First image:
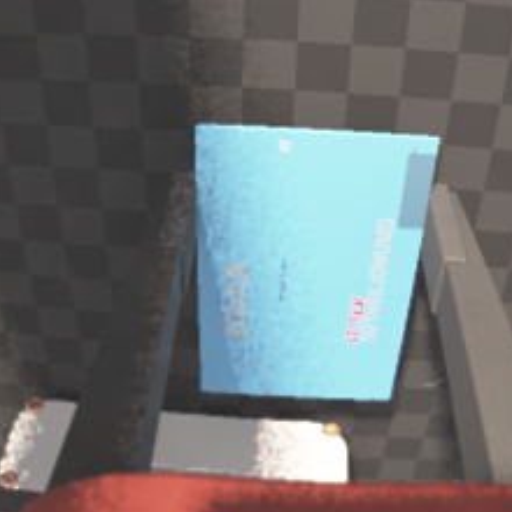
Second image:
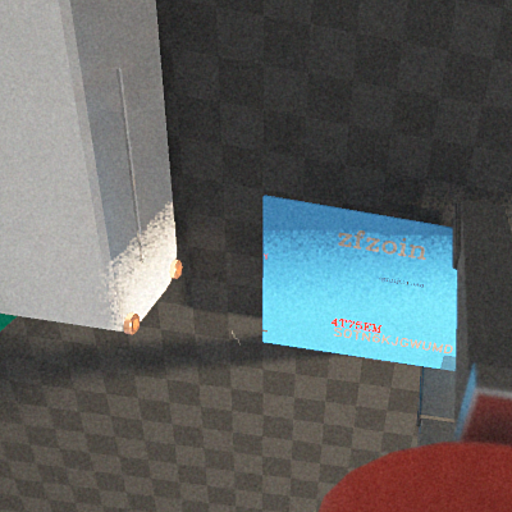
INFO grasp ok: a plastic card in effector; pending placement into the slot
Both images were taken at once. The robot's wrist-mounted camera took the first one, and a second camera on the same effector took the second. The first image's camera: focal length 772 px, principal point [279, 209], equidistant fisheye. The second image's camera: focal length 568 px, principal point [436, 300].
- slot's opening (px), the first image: [198, 471]
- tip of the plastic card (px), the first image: [295, 395]
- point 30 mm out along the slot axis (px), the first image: [195, 411]
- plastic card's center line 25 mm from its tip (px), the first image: [301, 333]
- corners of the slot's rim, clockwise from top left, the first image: [116, 461], [283, 475], [283, 480], [115, 465]
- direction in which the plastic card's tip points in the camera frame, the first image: [-0.04, 0.82, 0.57]
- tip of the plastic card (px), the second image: [263, 274]
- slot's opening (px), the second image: [131, 175]
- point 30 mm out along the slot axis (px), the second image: [243, 194]
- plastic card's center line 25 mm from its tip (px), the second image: [343, 287]
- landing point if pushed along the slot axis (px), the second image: [150, 256]
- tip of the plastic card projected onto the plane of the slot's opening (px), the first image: [289, 465]
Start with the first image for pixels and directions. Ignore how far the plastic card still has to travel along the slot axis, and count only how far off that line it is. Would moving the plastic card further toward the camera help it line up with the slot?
Yes
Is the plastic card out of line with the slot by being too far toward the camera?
No
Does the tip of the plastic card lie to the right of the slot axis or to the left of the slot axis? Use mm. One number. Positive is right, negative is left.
28.8
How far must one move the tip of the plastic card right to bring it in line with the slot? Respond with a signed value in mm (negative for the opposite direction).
-28.8
